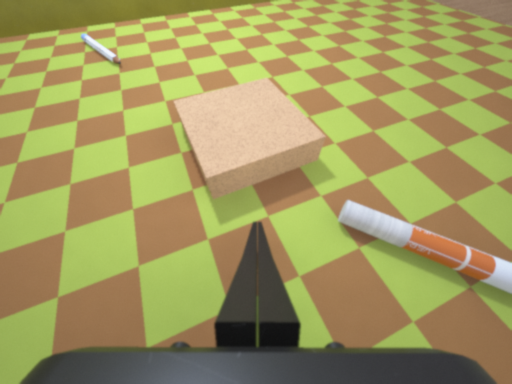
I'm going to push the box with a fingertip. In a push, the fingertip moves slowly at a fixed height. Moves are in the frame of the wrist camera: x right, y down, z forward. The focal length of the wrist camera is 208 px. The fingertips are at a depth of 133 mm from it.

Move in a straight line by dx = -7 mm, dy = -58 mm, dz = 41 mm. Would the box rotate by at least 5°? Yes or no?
No
